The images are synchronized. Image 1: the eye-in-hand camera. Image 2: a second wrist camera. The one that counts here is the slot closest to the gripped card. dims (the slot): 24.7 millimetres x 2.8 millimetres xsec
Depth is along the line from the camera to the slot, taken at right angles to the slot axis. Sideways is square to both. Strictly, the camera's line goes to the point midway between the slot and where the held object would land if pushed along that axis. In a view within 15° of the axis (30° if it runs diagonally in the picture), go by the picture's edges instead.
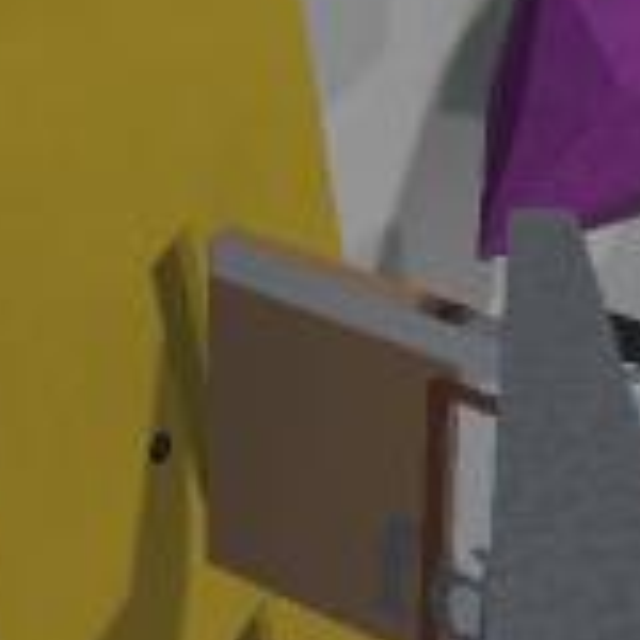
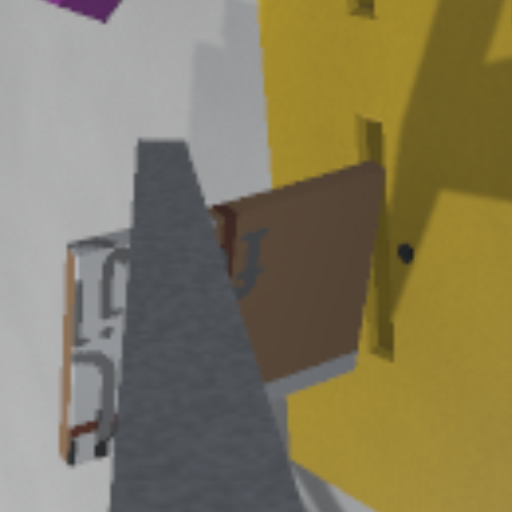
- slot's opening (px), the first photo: (200, 391)
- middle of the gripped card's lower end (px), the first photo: (214, 394)
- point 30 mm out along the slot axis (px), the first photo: (605, 551)
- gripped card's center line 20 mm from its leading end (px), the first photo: (481, 502)
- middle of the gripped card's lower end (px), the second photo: (364, 268)
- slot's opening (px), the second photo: (375, 240)
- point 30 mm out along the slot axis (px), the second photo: (104, 328)
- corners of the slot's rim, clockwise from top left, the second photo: (359, 119), (378, 124), (390, 356), (372, 347)
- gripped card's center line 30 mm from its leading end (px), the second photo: (87, 356)
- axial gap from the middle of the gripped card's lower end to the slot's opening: 2.4 mm
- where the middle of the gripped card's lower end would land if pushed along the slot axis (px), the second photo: (384, 261)
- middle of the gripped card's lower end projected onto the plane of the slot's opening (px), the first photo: (185, 382)
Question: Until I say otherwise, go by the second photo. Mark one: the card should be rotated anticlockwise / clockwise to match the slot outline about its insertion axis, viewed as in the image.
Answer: anticlockwise
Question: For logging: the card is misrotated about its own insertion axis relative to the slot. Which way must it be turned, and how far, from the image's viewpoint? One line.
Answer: counterclockwise 15 degrees
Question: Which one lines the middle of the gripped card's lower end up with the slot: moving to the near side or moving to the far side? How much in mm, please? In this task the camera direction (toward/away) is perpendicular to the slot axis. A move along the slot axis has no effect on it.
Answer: far side, 0.2 mm
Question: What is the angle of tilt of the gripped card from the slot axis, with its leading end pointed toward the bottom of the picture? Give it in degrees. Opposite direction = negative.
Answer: +1
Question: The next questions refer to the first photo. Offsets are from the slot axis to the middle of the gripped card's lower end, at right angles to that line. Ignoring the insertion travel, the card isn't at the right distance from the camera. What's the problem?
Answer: It's too close to the camera.
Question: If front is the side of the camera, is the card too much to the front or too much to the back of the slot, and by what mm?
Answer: Too much to the front, 2.3 mm.
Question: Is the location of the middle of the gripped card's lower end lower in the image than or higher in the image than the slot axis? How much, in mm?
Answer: higher, 0.2 mm
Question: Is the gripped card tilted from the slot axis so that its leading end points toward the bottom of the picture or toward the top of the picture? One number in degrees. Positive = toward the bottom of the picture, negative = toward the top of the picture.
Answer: 0
